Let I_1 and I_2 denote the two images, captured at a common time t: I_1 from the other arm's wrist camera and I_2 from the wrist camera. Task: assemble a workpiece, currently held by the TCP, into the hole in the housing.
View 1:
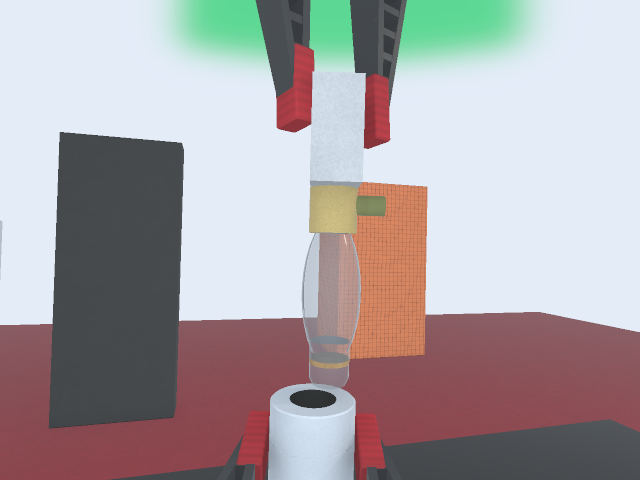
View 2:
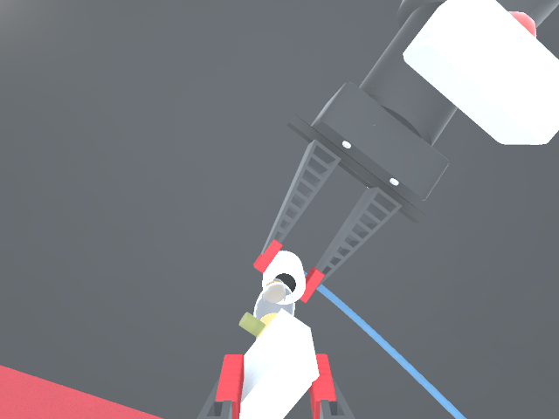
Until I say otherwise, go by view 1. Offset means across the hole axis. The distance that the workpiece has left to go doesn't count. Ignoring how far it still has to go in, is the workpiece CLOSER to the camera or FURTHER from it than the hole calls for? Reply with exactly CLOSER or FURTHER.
FURTHER

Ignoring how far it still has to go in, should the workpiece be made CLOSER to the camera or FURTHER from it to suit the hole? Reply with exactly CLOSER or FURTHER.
CLOSER

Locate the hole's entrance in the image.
(313, 398)

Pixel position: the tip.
(328, 383)

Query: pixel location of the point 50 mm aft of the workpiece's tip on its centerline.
(333, 207)

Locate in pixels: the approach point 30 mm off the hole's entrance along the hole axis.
(316, 290)

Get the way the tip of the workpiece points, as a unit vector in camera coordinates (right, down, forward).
[-0.03, 1.00, 0.00]

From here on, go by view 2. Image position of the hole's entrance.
(284, 284)

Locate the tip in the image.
(274, 286)

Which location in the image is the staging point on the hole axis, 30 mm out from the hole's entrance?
(285, 310)

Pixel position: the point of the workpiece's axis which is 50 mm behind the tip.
(273, 337)

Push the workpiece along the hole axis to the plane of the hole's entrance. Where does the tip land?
(274, 284)

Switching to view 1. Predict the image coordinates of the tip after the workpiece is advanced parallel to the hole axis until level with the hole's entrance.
(328, 394)
